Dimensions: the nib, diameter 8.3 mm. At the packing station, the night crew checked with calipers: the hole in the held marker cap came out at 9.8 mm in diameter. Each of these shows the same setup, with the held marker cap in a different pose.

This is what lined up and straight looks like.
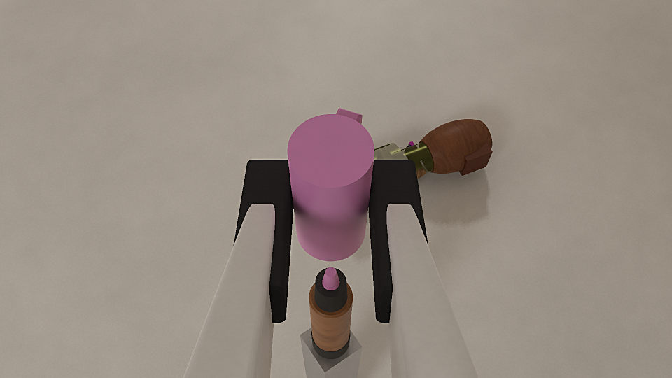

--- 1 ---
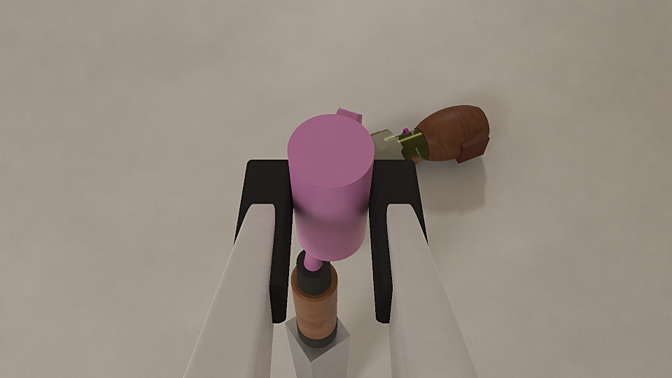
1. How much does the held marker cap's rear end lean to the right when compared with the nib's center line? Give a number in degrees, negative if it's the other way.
0.0
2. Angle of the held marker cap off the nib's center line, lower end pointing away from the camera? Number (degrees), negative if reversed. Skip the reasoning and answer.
0.0
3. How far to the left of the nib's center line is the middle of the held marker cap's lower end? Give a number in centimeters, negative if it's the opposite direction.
-0.39
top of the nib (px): (312, 250)
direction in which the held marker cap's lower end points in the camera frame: [0.00, 0.48, 0.88]
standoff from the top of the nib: 1.09 cm

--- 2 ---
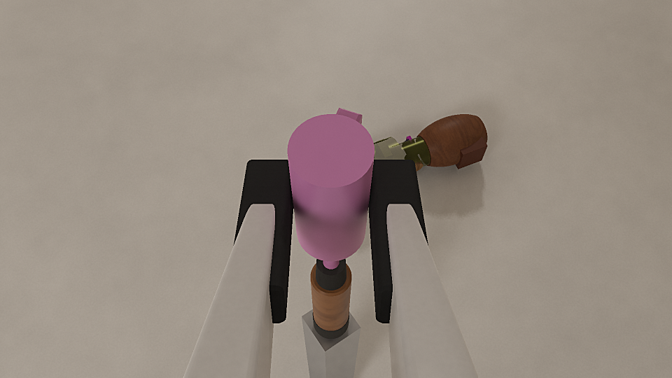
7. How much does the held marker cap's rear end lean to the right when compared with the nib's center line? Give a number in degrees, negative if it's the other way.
0.0
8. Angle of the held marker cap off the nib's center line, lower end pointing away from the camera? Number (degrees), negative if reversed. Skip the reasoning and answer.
0.0
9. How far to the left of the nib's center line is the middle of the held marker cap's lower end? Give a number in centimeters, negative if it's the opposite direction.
0.00
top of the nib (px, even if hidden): (331, 251)
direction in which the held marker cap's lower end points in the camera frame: [0.00, 0.48, 0.88]
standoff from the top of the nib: 2.91 cm
